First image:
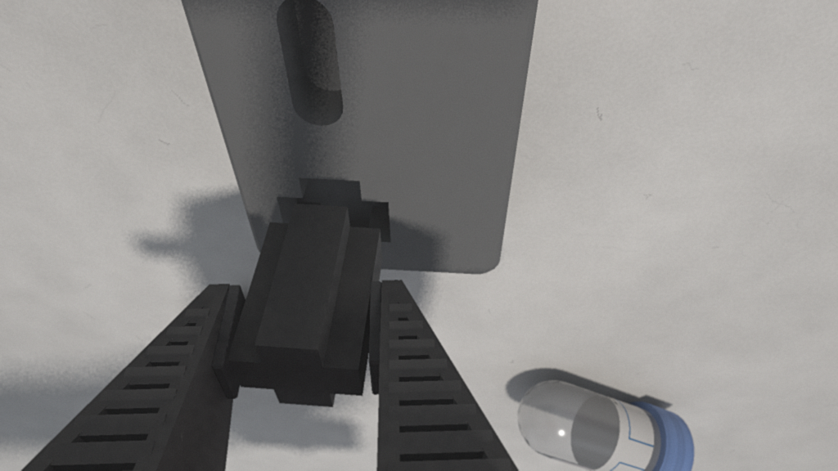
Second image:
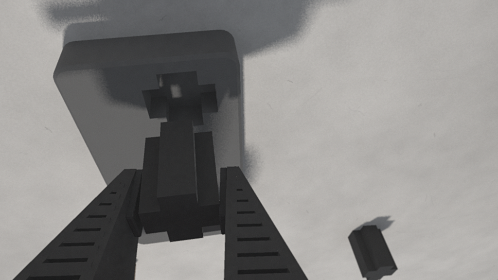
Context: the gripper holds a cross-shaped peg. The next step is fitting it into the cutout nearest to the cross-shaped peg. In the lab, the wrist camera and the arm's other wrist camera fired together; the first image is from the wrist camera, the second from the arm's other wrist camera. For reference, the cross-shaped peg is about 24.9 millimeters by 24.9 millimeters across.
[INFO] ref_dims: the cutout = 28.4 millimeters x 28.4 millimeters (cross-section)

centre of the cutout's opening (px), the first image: [335, 220]
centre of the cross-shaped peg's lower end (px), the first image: [327, 241]
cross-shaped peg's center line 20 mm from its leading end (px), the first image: [311, 315]
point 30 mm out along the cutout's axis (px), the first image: [312, 315]
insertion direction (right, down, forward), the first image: [0.07, -0.73, 0.68]
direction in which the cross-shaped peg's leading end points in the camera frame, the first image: [0.08, -0.77, 0.63]
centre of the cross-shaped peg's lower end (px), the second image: [181, 145]
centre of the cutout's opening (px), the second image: [181, 101]
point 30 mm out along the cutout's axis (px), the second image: [183, 158]
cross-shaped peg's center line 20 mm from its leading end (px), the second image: [181, 184]
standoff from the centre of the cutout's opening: 15.4 mm
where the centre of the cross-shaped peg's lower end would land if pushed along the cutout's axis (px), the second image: [180, 118]
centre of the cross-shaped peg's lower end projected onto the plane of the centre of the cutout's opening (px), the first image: [338, 195]

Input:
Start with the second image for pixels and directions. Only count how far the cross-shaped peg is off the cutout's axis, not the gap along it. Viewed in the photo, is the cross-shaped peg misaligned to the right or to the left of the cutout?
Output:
Left

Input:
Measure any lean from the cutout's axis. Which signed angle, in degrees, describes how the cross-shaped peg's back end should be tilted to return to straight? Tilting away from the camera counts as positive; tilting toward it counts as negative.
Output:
+3°

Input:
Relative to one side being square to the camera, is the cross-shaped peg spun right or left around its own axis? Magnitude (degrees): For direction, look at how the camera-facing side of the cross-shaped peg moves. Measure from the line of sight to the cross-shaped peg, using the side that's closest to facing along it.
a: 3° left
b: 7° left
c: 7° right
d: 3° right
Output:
b

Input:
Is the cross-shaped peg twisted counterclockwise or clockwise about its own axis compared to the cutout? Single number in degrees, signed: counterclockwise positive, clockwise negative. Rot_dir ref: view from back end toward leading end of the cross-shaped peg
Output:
-1

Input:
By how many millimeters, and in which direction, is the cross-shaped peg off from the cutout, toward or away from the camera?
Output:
9.0 mm away from the camera

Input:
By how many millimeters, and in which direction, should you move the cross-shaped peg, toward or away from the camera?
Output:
9.0 mm toward the camera
